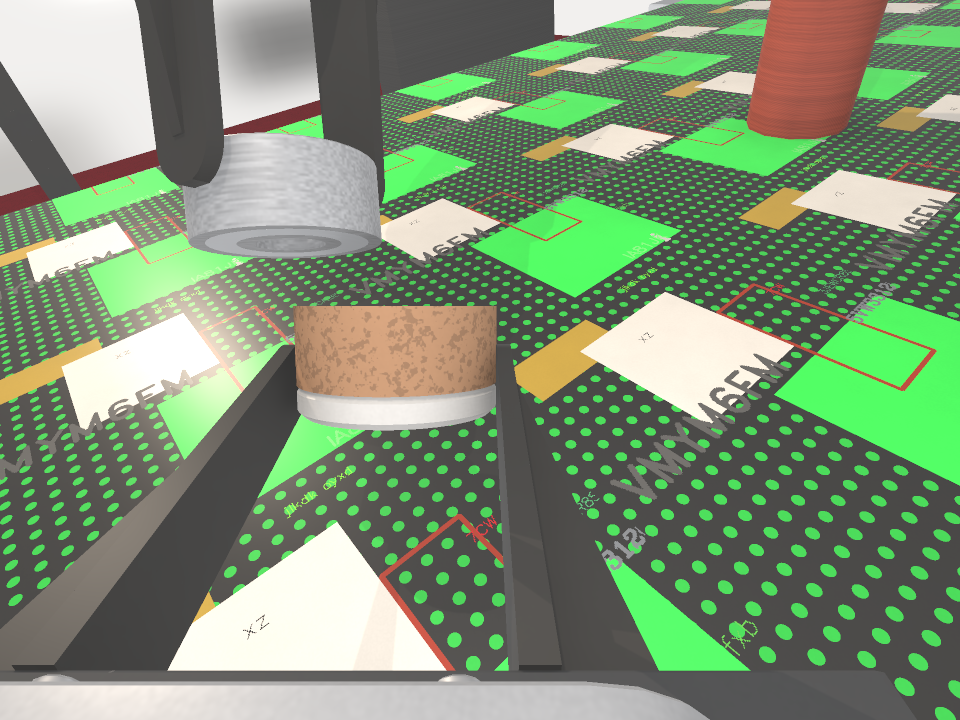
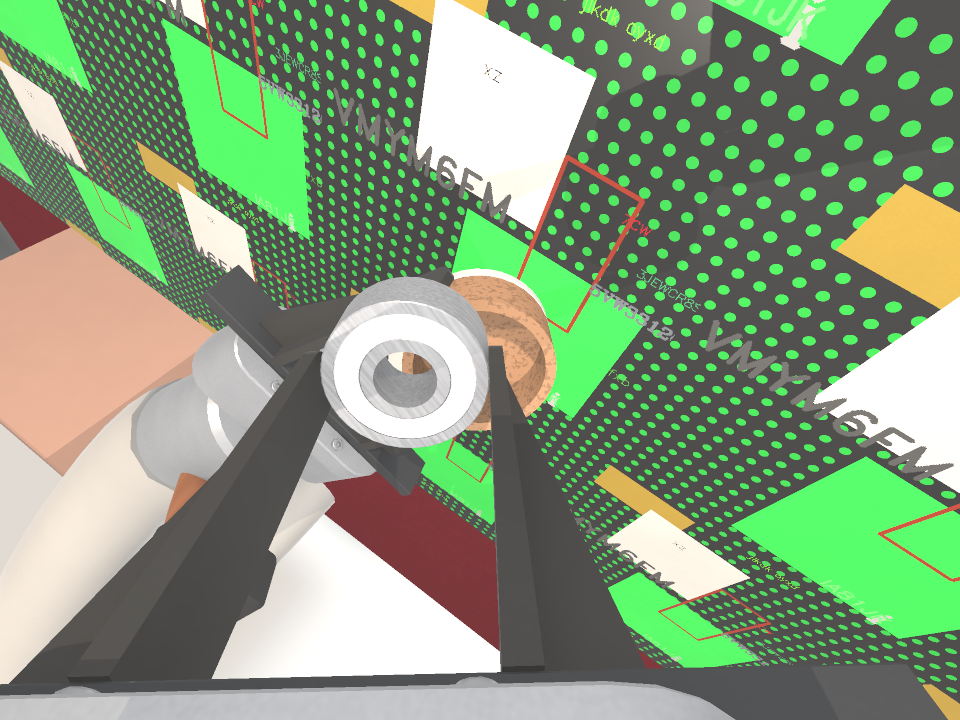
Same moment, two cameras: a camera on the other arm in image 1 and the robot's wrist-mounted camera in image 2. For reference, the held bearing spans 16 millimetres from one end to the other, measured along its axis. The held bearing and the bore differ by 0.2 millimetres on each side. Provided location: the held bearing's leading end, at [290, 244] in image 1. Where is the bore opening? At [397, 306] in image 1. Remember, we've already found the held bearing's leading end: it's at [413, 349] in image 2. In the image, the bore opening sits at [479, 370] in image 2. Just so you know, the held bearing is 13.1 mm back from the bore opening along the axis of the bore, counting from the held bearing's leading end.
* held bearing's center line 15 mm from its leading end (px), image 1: [284, 173]
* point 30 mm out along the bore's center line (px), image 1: [395, 170]
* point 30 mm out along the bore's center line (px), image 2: [478, 437]
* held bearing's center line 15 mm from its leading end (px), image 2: [405, 378]
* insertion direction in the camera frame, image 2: [0.00, -0.54, 0.84]
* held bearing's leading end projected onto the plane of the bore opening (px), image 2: [418, 325]
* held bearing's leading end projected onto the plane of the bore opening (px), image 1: [293, 306]
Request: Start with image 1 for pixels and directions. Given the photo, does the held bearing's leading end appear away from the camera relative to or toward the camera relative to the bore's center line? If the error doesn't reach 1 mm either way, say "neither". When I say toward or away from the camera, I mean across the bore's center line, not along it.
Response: neither
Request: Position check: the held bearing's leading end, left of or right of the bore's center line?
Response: left
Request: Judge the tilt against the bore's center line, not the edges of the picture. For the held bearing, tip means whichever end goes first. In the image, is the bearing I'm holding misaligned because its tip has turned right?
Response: Yes
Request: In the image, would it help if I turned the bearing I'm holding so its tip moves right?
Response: No
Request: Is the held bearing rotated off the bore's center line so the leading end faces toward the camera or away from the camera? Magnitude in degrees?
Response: toward, 3°
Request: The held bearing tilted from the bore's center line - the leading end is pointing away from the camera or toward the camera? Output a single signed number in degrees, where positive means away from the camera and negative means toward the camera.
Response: -3
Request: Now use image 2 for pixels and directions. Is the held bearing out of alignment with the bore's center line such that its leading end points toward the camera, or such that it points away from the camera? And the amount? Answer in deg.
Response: away, 5°
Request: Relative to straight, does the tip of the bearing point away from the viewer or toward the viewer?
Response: away
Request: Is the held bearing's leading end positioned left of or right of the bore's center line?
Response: left
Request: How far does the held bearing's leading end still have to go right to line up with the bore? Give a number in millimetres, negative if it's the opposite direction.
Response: 18.5
